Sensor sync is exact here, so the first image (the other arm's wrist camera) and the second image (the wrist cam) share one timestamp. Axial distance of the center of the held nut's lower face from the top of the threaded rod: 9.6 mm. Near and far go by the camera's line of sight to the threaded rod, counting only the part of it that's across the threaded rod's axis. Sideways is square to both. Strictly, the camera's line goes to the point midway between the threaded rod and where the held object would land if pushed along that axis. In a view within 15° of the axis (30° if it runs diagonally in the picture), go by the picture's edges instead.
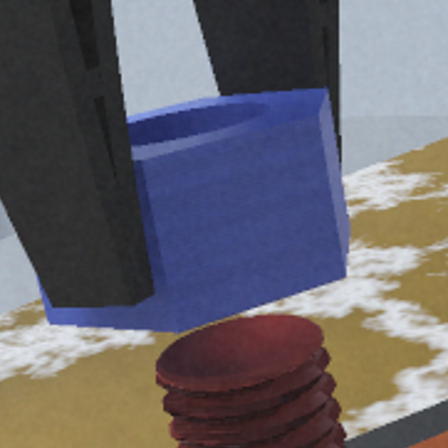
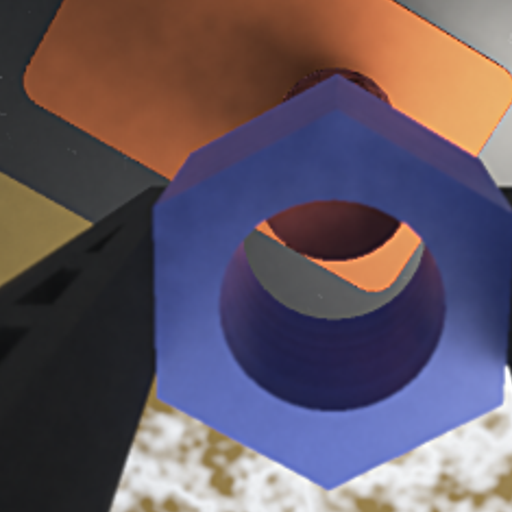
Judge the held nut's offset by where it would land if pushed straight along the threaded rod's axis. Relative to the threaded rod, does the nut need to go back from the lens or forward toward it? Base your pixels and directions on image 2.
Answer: Forward toward the lens, 2.9 mm.
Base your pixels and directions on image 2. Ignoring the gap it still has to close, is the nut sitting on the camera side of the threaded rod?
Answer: No
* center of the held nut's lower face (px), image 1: [206, 275]
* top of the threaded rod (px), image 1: [237, 343]
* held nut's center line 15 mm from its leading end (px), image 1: [183, 165]
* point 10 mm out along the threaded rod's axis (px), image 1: [222, 272]
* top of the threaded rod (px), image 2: [334, 190]
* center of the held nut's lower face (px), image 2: [333, 234]
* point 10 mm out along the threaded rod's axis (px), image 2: [334, 215]
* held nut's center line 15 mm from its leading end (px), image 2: [332, 285]
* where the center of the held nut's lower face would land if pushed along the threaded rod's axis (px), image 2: [334, 208]
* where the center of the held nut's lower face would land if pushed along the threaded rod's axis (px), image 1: [221, 342]
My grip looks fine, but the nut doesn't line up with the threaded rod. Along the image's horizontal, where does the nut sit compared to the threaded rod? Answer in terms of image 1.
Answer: To the left of it.
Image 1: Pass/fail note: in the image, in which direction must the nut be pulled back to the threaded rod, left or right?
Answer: Right
